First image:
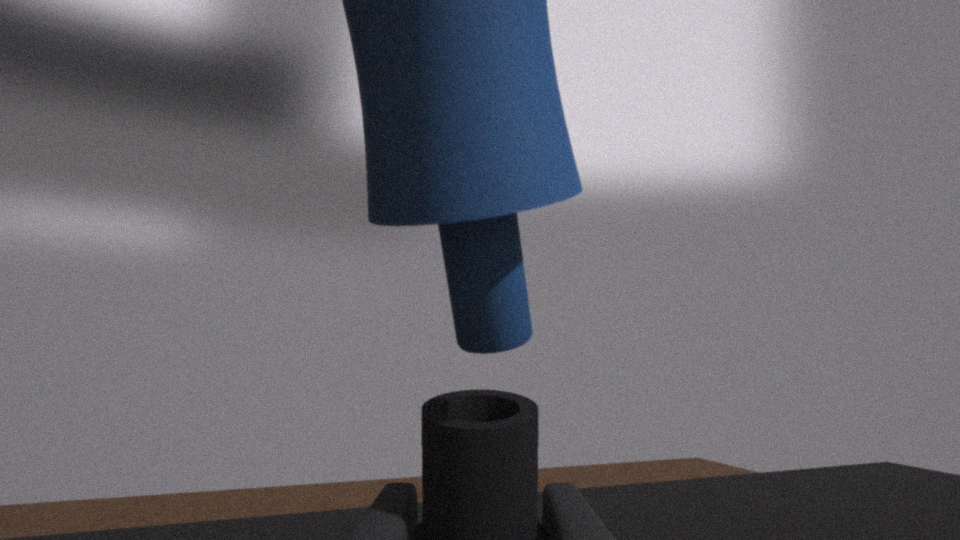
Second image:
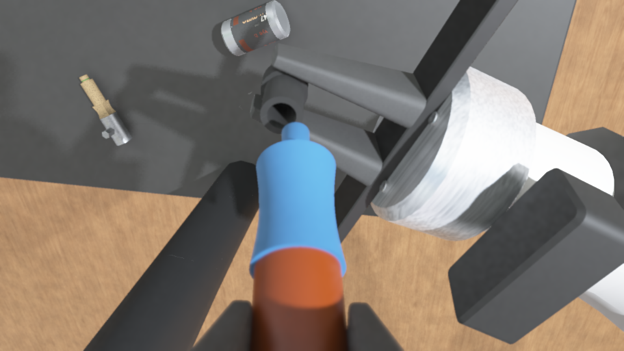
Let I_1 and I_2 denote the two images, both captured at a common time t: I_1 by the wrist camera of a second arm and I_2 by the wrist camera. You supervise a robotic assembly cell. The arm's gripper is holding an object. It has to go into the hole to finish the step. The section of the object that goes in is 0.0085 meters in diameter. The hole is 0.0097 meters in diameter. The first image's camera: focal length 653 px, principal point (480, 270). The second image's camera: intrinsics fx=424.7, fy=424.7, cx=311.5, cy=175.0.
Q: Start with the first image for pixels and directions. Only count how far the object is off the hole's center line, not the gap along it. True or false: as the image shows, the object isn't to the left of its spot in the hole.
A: True
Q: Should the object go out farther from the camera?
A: Yes
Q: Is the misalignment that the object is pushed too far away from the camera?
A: No
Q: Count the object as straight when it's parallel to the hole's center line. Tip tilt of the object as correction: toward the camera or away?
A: As correction, the tip should be tilted 6° toward the camera.
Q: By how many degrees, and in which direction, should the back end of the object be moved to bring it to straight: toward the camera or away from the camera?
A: 6°, away from the camera
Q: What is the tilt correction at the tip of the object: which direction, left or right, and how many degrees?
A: Left, 8°
